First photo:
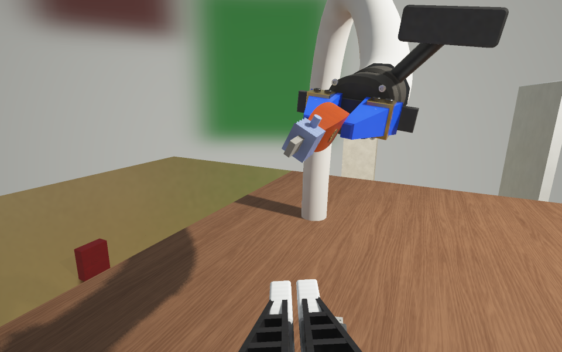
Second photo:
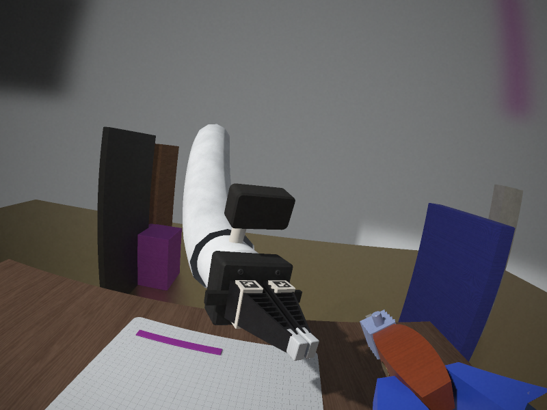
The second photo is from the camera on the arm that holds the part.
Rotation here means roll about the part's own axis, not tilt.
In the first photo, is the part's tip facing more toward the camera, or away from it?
Toward
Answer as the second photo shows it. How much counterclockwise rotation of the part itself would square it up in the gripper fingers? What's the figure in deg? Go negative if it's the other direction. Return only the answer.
-22
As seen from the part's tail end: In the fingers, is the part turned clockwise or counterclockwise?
Counterclockwise
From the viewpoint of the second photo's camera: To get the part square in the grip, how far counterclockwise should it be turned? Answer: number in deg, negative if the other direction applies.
-22
